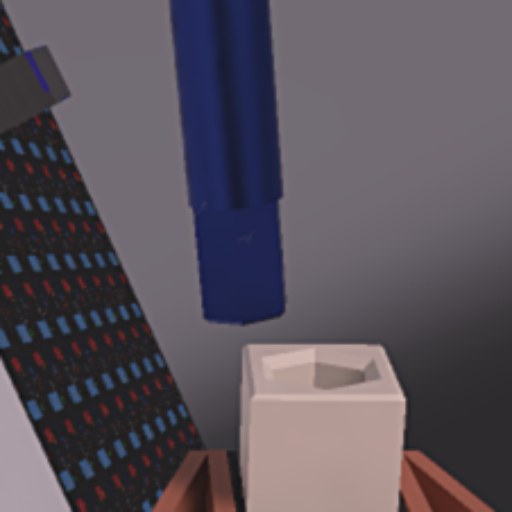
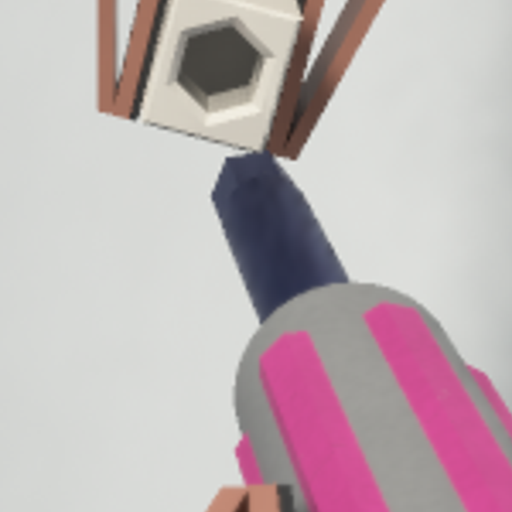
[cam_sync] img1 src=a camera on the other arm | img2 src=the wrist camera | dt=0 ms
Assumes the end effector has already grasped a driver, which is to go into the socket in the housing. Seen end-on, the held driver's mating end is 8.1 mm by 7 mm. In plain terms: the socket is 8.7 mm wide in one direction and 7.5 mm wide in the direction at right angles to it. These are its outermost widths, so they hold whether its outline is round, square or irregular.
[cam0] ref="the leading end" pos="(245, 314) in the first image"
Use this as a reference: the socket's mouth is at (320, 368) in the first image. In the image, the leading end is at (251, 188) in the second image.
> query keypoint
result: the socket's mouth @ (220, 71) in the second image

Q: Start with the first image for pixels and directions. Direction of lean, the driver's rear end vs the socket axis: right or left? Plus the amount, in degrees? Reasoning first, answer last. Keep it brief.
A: Leading end at (245, 314)
20 mm back along its center line: (225, 78)
If it were straight, that would be at (252, 77)
The difference has a component of 26.9 px left
At about 12.28 px/mm, that's 26.9 / 12.28 = 2.2 mm
Its rear end leans asin(2.2 / 20) = 6° that way, so its leading end points right
So: 6° left
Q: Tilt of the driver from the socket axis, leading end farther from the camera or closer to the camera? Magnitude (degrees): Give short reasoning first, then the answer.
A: If it were straight, the driver would be seen about 74° from end-on
It's seen about 74° from end-on
Its rear end leans 74 - 74 = 0°
So: 0°
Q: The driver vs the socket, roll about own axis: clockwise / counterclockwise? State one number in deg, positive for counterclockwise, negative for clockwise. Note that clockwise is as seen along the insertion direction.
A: -6
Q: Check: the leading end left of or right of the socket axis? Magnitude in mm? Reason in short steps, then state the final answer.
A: Leading end at (245, 314), socket at (320, 368)
Gap along the axis ≈ 1.7 mm
Pushed straight in, it lands at (245, 333)
Its miss has a component of 76.3 px left
Scale that way ≈ 11.92 px/mm
Offset = 76.3 / 11.92 = 6.4 mm
So: 6.4 mm left
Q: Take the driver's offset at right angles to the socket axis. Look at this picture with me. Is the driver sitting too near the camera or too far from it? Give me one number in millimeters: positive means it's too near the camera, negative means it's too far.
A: -9.1 mm
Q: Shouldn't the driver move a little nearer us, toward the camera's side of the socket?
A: Yes
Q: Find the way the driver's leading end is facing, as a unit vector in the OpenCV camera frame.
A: [0.11, 0.92, 0.38]
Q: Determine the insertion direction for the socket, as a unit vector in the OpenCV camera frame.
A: [0.00, 0.92, 0.40]
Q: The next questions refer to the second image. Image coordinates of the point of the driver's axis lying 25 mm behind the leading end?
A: (289, 269)
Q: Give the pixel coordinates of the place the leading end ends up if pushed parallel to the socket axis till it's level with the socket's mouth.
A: (251, 183)
